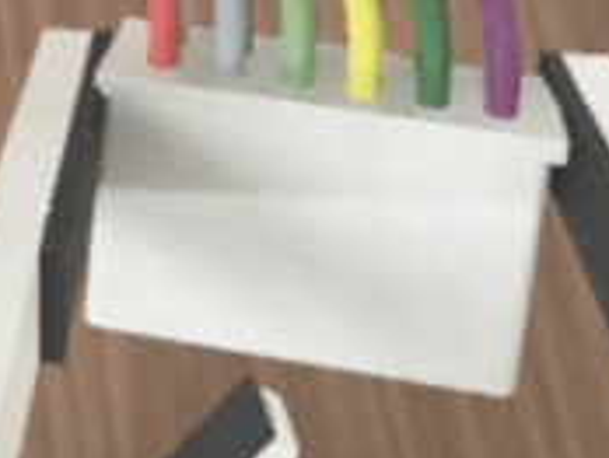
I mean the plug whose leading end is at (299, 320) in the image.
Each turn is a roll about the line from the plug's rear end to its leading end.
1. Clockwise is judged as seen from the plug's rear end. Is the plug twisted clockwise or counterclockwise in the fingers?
clockwise
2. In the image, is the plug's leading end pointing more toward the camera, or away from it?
away
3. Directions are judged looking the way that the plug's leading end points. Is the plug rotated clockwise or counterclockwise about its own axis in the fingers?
clockwise
